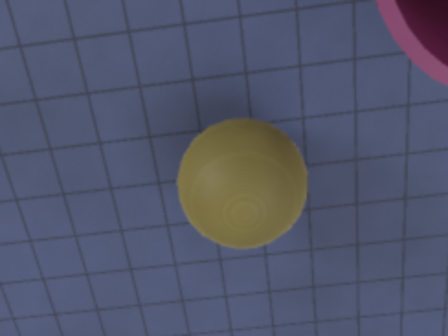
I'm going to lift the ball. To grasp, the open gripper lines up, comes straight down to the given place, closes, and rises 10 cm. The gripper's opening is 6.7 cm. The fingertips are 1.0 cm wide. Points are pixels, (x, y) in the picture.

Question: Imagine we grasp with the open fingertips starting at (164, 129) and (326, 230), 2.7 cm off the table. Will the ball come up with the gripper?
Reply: Yes
